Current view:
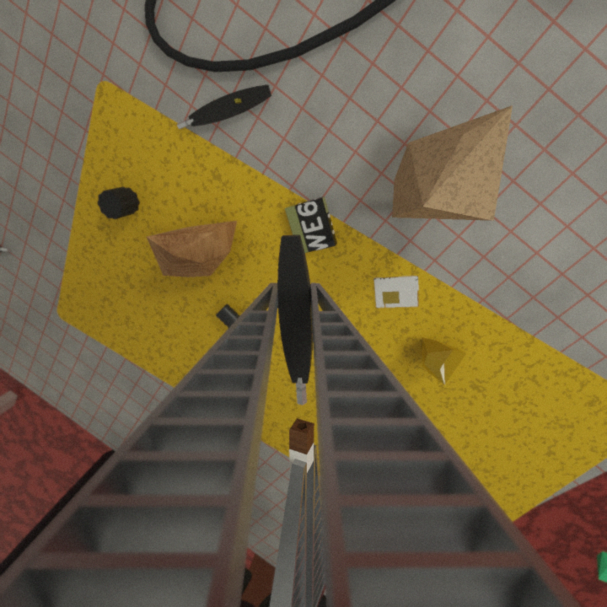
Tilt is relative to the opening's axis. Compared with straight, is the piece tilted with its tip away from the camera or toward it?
It's tilted with its tip toward the camera.
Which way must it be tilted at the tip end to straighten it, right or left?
left
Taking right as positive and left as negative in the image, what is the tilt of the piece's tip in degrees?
3°
